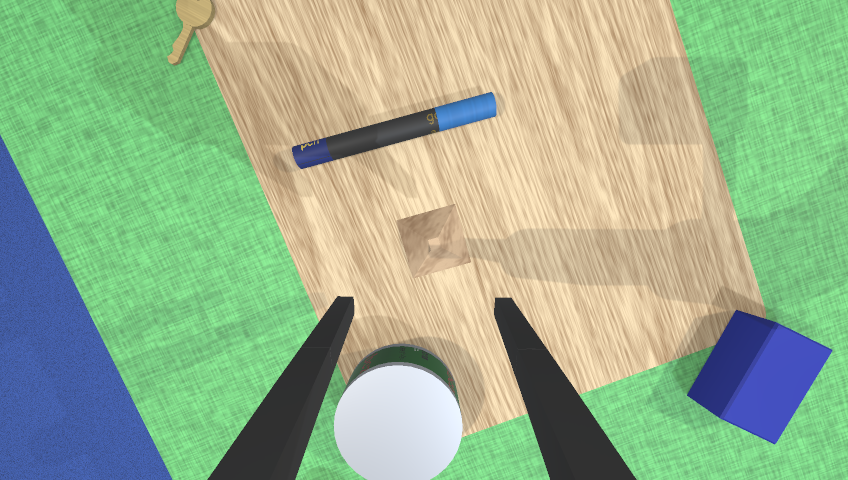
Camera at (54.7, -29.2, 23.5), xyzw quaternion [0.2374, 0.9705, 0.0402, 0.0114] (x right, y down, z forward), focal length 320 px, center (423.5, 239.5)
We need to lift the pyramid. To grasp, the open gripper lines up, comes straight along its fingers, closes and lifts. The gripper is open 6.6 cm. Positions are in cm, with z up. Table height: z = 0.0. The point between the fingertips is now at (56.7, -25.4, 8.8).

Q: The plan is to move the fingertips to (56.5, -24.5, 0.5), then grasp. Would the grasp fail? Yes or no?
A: Yes

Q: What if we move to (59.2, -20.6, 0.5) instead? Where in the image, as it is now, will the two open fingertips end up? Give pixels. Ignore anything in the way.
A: (379, 343) and (468, 344)

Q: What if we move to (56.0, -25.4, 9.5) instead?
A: (364, 301) and (512, 302)

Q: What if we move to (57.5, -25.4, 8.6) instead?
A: (339, 310) and (478, 311)

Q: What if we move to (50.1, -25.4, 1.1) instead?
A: (461, 230) and (555, 231)
